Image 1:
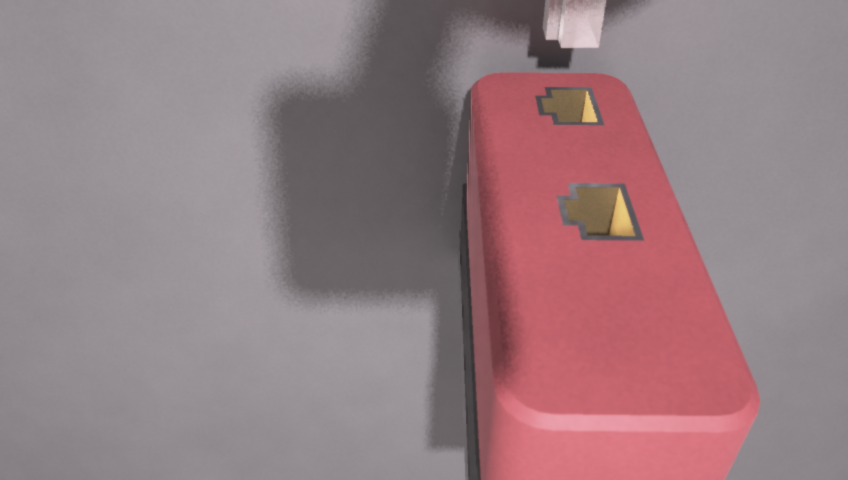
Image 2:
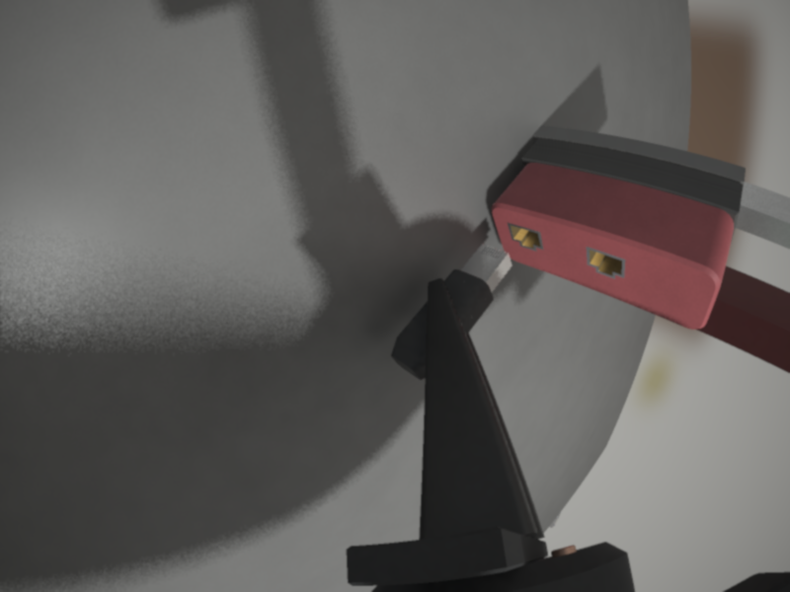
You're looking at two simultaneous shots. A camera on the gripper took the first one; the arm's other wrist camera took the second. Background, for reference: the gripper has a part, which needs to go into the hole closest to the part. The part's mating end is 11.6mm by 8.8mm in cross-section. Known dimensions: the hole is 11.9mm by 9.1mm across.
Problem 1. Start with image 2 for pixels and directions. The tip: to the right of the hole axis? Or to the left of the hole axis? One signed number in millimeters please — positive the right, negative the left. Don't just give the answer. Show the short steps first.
Tip at [497, 254], hole at [525, 236]
Gap along the axis ≈ 11.4 mm
Pushed straight in, it lands at [513, 233]
Its miss has a component of 11.2 px to the left
Scale that way ≈ 2.73 px/mm
Offset = 11.2 / 2.73 = 4.1 mm
Final answer: -4.1
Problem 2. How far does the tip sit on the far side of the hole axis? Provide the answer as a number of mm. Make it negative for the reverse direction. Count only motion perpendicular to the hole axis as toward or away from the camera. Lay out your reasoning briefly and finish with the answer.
Image 2: tip at [497, 254], hole at [525, 236]
Image 1: tip at [574, 34], hole at [573, 105]
Let g be the gap along the axis, d the offset away from image 2's camera, and s the offset to the right in image 2
s ≈ -4.1 mm
In image 2 it looks 11.4 mm out along the axis: 0.83 g + 0.56 d + 0.01 s = 11.4
In image 1 it looks -1.7 mm across the axis (right is positive): -0.92 d - 0.38 s = -1.7
Solving: g = 11.4 mm, d = 3.5 mm
Final answer: 3.5
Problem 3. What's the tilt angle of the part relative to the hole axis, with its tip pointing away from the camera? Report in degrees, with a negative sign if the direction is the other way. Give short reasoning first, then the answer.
If it were straight, the part would be seen about 61° from end-on
It's seen about 61° from end-on
Its rear end leans 61 - 61 = 0°
Final answer: 0
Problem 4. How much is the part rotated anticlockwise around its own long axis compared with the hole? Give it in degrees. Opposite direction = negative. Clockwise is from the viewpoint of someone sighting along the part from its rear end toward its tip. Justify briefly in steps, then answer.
Across its tip, its midline runs from [484, 249] to [510, 258]
Matched to the hole, that would run from [484, 249] to [510, 258]
So it's rolled about 0°
Final answer: 0
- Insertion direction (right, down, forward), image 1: [0.00, 0.76, 0.64]
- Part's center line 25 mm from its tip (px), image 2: [456, 305]
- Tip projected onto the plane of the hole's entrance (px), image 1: [566, 91]
